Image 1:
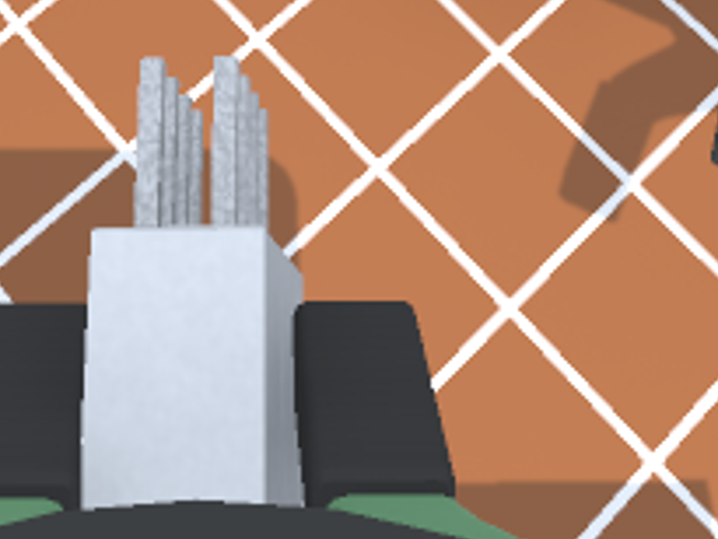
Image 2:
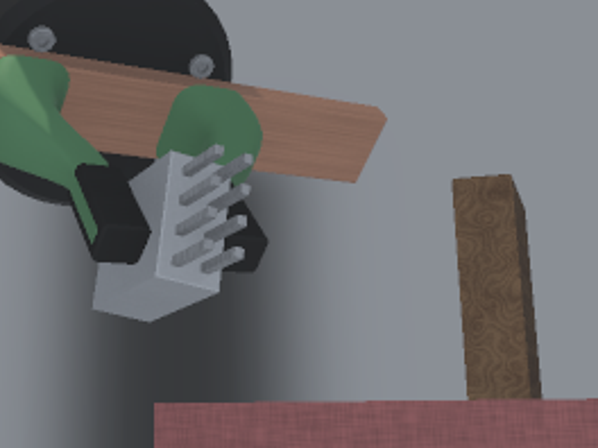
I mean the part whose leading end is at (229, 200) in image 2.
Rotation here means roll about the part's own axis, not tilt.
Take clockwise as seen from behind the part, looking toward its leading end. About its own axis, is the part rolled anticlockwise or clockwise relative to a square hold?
anticlockwise
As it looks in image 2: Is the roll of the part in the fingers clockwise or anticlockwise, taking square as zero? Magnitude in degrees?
10° clockwise
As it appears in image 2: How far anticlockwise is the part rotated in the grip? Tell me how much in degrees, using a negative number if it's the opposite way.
-10
